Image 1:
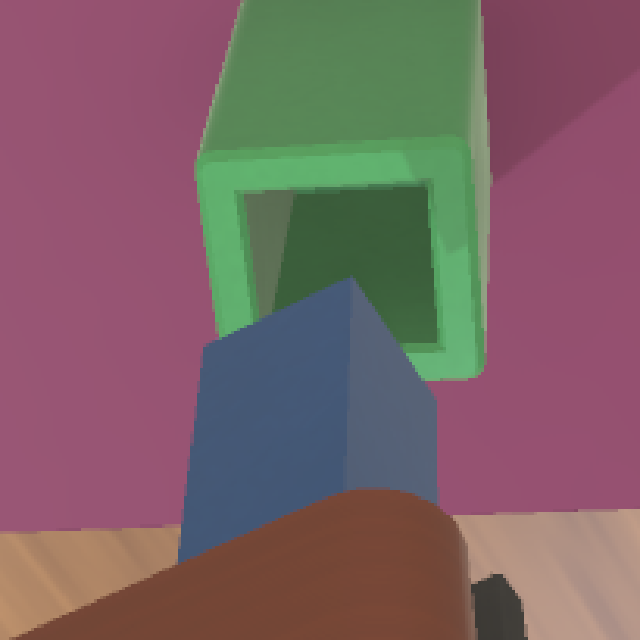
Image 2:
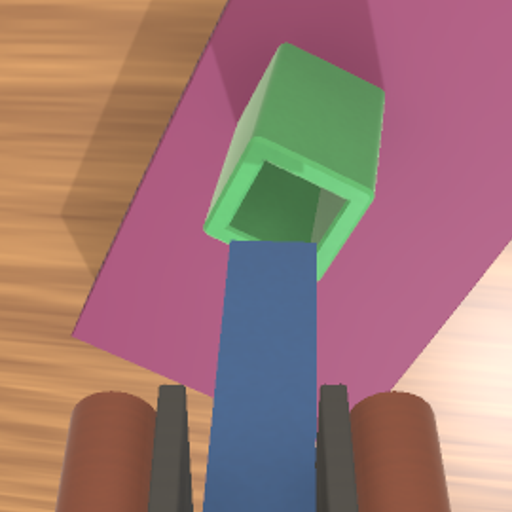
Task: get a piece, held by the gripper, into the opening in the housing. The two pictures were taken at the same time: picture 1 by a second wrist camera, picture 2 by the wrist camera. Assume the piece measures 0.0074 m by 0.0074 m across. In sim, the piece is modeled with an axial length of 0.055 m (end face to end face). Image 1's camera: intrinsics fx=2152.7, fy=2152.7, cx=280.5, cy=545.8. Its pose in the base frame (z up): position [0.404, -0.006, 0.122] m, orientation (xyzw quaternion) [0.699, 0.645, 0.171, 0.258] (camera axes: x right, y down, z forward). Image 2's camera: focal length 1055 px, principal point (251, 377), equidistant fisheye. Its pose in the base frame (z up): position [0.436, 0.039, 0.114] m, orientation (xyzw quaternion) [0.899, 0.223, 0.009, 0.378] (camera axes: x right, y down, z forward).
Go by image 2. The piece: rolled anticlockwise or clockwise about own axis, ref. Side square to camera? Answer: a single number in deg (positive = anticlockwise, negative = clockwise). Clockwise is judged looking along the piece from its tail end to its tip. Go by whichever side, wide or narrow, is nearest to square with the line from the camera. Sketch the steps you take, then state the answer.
Across its tip, its midline runs from (230, 273) to (315, 276)
Square to the camera, that would run from (230, 273) to (315, 277)
So it's rolled about 2° anticlockwise
So: +2
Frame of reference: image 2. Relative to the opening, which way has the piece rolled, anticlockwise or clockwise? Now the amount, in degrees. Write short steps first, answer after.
Across its tip, its midline runs from (230, 273) to (315, 276)
Matched to the opening, that would run from (234, 260) to (310, 289)
So it's rolled about 24° anticlockwise
So: Anticlockwise, 24°
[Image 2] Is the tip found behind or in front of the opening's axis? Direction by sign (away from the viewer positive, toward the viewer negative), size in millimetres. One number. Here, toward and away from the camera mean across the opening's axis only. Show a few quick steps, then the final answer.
Image 2: tip at (272, 275), opening at (286, 214)
Image 1: tip at (320, 372), opening at (342, 272)
Let g be the gap along the axis, d the offset away from image 2's camera, and s the offset to the right in image 2
s ≈ 0.0 mm
In image 2 it looks 5.5 mm out along the axis: 0.58 g + 0.82 d = 5.5
In image 1 it looks -0.3 mm across the axis (right is positive): -0.88 d + 0.47 s = -0.3
Solving: g = 9.0 mm, d = 0.3 mm
So: +0.3
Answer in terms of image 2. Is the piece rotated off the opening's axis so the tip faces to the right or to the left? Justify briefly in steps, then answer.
Tip at (272, 275)
20 mm back along its center line: (264, 443)
If it were straight, that would be at (235, 440)
The difference has a component of 28.7 px to the right
At about 13.5 px/mm, that's 28.7 / 13.5 = 2.1 mm
Its tail end leans asin(2.1 / 20) = 6° that way, so its tip points to the left
So: Left
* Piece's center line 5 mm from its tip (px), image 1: (316, 444)
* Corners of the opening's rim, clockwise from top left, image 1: (242, 195), (426, 184), (438, 345), (263, 354)
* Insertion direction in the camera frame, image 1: [0.09, -0.58, 0.81]
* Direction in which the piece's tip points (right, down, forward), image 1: [0.04, -0.66, 0.75]
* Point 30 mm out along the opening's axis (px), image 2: (233, 447)
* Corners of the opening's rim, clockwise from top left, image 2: (264, 162), (346, 201), (306, 263), (228, 227)
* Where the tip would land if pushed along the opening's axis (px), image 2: (285, 217)
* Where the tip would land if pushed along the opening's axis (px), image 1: (335, 274)
